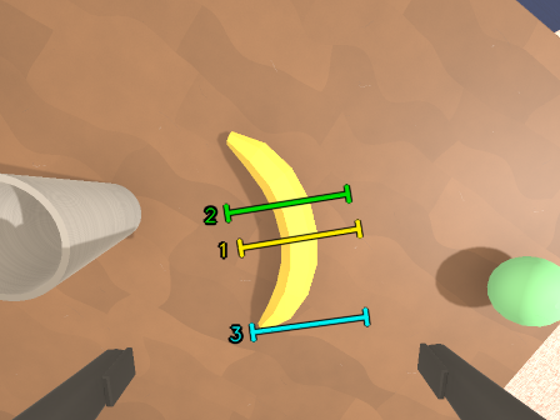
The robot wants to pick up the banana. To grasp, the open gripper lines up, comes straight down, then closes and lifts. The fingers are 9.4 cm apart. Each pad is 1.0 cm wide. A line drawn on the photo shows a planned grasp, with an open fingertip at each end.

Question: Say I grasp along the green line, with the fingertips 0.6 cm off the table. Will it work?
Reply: Yes
